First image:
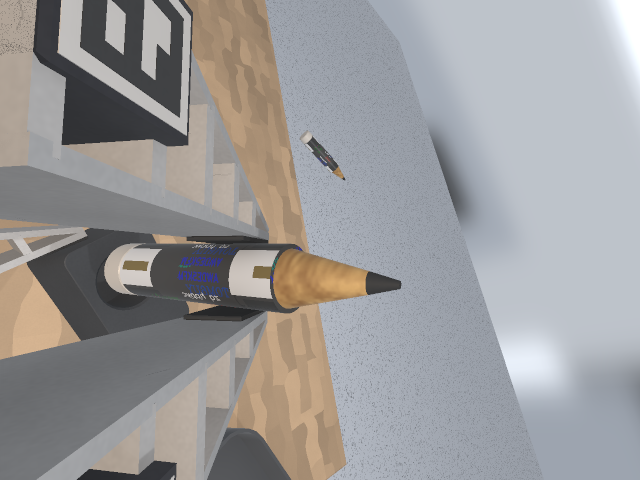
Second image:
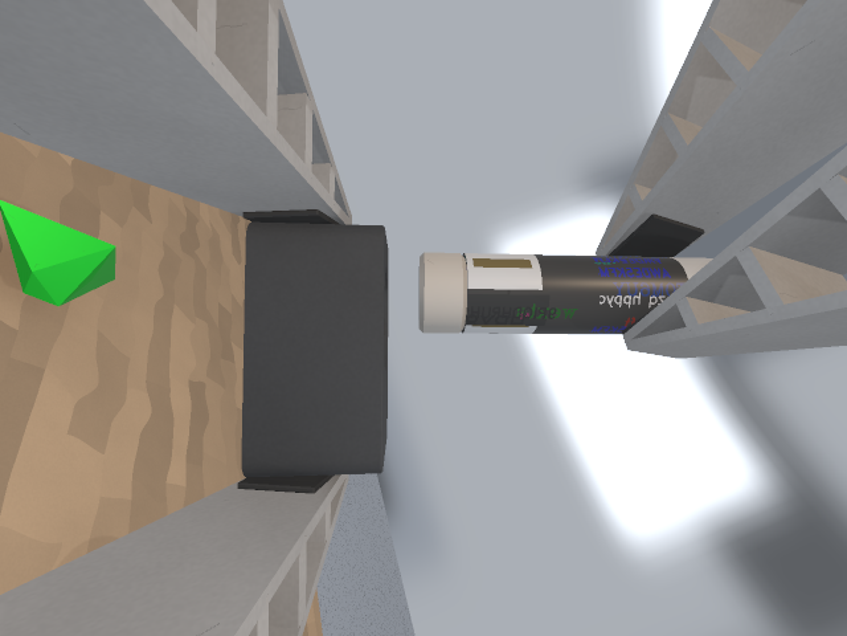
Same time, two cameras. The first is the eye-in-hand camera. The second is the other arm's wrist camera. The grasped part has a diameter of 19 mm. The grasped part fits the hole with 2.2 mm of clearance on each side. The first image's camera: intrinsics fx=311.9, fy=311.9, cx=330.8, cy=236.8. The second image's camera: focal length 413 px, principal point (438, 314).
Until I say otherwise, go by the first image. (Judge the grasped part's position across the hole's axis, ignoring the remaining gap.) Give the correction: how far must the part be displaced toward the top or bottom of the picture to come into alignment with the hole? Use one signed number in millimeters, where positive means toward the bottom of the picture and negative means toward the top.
+3.9 mm
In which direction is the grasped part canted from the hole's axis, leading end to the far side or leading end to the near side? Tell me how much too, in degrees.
Far side, 1.3 deg
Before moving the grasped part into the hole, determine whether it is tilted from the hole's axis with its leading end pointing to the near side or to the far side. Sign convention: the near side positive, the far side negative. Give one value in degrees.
-1.3
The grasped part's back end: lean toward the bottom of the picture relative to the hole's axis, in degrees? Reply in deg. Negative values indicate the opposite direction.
+1.3
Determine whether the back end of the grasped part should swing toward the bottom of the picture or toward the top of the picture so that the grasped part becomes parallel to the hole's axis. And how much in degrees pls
Up, 1.3 deg
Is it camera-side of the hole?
Yes.
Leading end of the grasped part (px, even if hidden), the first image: (130, 268)
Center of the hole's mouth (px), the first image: (129, 278)
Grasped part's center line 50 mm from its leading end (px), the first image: (227, 274)
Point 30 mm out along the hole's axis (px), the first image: (181, 281)
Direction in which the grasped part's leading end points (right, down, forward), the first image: [-0.89, 0.01, 0.45]
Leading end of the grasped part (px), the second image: (419, 292)
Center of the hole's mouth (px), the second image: (386, 319)
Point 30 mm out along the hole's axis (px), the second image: (509, 320)
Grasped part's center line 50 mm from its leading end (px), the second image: (624, 295)
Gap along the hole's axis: 7.8 mm
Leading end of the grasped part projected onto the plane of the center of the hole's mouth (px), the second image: (386, 292)
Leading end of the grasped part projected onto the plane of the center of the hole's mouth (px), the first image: (117, 268)
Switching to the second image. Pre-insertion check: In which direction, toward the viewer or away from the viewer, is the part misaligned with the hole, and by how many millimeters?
Toward the viewer, 1.7 mm
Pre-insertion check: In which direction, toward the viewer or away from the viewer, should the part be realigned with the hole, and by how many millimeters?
Away from the viewer, 1.7 mm
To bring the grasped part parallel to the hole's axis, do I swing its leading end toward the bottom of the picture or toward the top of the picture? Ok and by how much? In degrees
Down, 0.2 deg
